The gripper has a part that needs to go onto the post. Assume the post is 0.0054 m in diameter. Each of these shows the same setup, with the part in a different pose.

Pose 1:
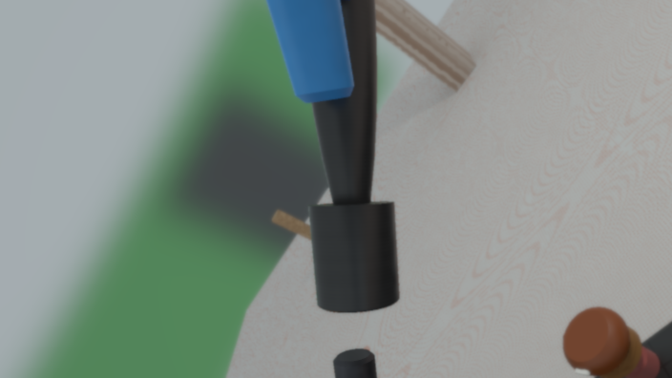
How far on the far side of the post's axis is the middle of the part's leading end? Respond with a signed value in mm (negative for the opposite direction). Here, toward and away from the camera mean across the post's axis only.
-0.5
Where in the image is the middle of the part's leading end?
[359, 302]
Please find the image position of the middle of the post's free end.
[353, 354]

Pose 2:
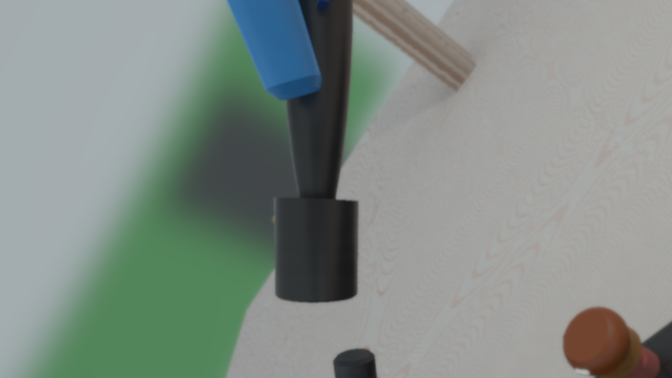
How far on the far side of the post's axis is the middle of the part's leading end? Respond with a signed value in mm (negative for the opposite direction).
2.5
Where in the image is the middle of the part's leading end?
[317, 295]
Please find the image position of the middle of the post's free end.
[353, 354]

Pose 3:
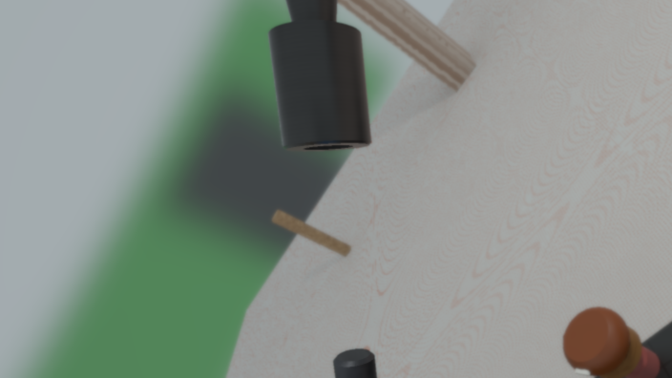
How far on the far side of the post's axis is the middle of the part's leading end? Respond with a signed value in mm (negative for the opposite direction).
0.1
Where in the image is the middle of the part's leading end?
[328, 147]
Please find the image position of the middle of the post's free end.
[353, 354]

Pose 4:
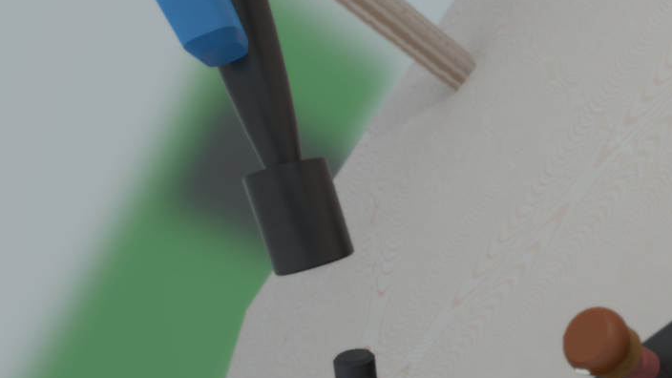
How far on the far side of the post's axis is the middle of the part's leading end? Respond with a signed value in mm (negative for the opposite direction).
2.5
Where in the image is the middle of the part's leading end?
[316, 264]
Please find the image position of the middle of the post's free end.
[353, 354]

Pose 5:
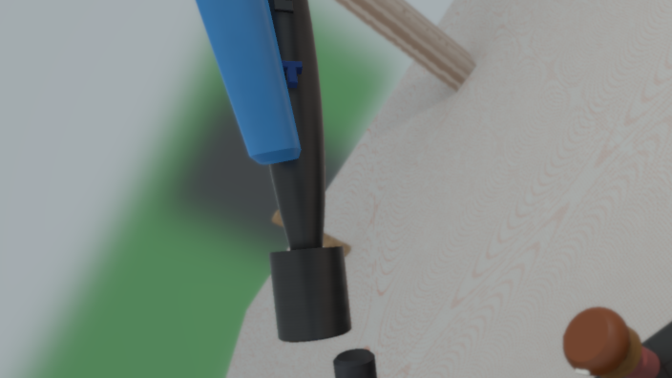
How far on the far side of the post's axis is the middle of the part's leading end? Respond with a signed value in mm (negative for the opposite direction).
8.4
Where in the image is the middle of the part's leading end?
[316, 334]
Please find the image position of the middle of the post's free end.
[353, 354]

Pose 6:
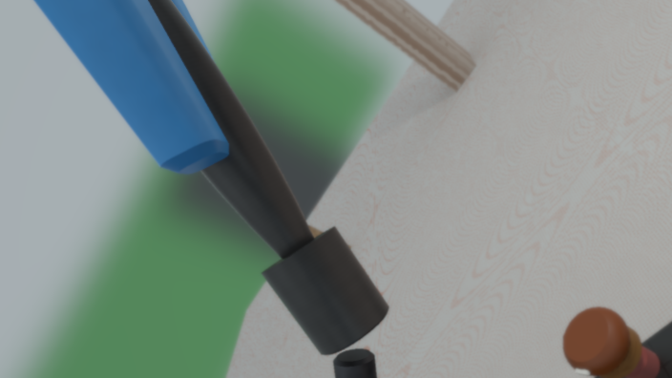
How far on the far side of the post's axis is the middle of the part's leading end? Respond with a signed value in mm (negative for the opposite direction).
-0.9
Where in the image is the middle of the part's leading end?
[356, 330]
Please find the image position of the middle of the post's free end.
[353, 354]

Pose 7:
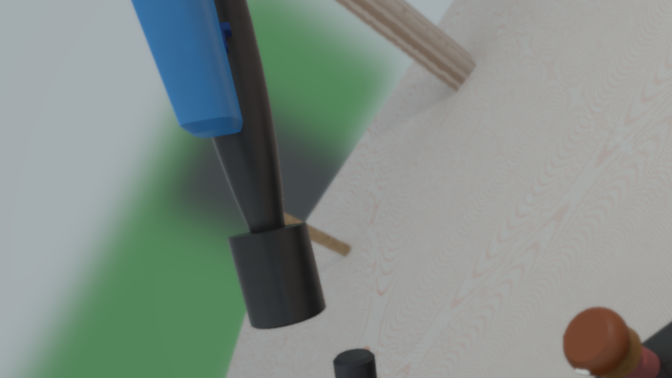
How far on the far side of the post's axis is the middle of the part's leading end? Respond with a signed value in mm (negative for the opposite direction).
7.9
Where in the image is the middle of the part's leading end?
[289, 316]
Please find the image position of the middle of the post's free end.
[353, 354]
